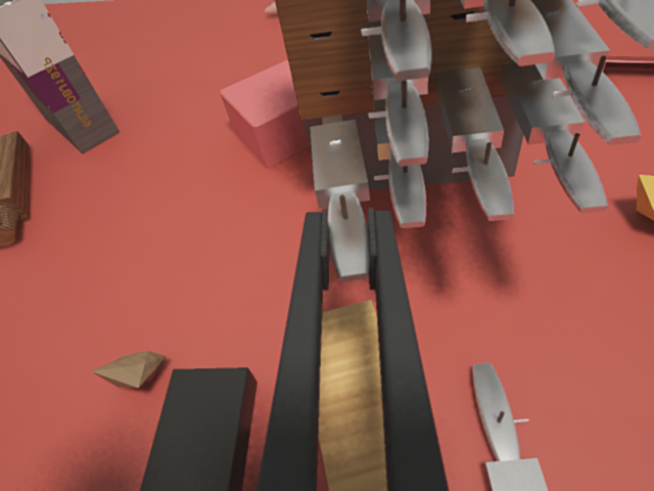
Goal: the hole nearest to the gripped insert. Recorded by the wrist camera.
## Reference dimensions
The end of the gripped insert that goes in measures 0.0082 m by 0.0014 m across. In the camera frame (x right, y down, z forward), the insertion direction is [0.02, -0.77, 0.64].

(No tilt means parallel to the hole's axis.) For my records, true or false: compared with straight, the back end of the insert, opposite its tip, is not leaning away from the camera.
True
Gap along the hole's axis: 14 mm
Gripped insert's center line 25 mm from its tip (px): (336, 148)
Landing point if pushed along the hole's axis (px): (332, 98)

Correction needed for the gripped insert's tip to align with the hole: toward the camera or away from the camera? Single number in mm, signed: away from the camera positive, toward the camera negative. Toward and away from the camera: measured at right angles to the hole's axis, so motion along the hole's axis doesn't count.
-2

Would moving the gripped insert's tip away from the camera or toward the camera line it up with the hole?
Toward

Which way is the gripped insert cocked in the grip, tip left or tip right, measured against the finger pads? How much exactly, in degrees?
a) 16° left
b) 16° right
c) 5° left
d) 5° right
c
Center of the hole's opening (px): (330, 93)
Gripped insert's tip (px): (331, 117)

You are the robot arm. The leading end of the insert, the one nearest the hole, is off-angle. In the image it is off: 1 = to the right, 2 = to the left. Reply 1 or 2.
2

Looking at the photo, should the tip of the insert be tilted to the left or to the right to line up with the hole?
To the right.
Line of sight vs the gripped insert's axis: 27°
